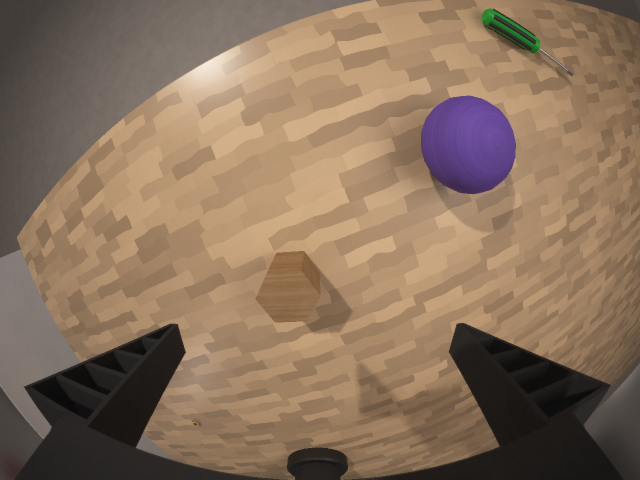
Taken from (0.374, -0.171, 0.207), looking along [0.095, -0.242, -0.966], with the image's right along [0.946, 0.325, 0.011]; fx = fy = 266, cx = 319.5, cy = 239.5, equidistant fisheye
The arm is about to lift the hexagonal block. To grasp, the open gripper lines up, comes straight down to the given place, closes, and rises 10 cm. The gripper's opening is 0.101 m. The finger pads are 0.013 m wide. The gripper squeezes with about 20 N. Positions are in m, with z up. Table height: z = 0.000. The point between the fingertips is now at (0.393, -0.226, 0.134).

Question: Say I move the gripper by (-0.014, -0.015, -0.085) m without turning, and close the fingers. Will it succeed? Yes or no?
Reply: No

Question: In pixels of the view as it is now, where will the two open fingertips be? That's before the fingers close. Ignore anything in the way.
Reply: (216, 275) and (366, 276)

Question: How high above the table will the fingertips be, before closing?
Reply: 0.048 m
